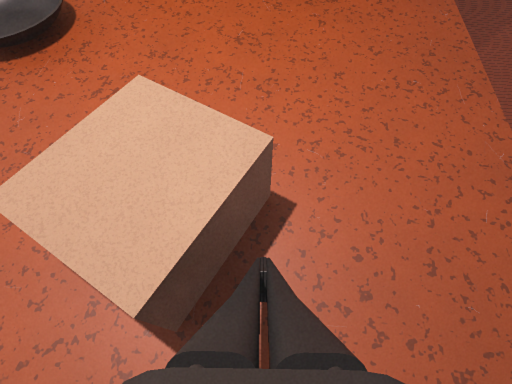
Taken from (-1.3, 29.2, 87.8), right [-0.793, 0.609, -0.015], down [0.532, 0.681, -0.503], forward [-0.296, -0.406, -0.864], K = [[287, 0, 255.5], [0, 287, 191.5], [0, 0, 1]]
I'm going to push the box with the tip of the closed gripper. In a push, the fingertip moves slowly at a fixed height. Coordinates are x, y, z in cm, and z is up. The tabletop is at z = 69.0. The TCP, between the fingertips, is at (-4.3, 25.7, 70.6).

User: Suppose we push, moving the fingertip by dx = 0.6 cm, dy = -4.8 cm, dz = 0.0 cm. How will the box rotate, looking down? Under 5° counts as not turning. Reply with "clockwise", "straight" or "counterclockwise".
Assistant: counterclockwise
